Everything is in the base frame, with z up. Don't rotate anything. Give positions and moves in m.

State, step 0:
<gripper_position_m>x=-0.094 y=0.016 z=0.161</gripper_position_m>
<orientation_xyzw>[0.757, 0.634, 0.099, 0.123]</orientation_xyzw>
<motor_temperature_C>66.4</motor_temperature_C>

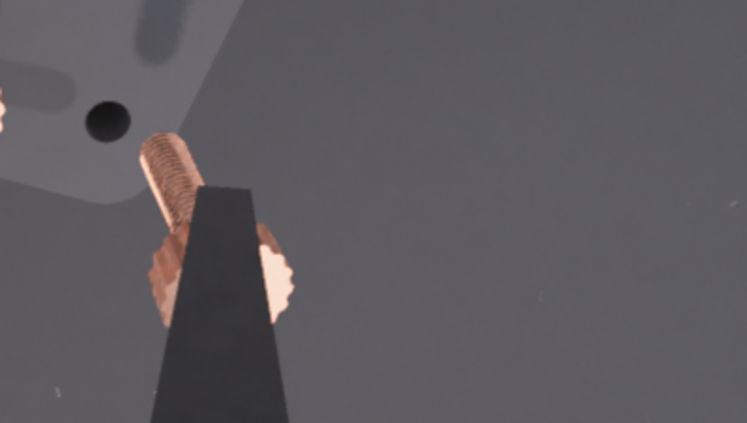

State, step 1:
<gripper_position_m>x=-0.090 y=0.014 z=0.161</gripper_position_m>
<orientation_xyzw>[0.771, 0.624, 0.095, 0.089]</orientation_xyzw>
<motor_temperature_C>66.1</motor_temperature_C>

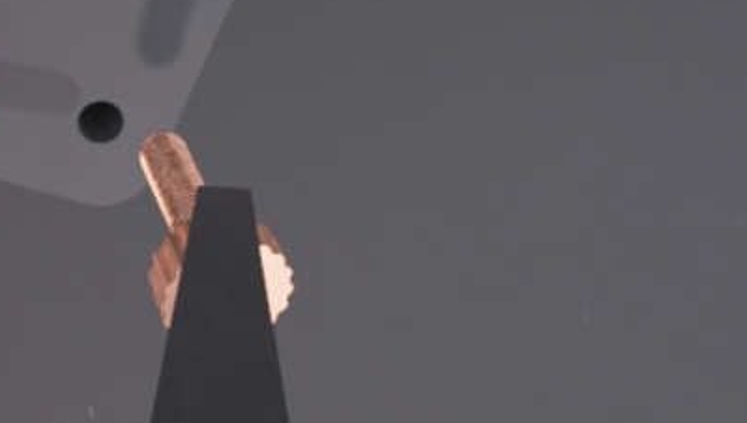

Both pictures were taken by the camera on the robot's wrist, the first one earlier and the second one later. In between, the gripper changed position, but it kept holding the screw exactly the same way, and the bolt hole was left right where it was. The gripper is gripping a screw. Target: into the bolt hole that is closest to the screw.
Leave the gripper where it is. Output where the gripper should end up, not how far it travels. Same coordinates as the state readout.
x=-0.090 y=0.014 z=0.161
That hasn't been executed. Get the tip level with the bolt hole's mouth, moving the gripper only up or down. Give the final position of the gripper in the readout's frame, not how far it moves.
x=-0.090 y=0.014 z=0.146
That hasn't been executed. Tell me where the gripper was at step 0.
x=-0.094 y=0.016 z=0.161
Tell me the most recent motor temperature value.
66.1 C
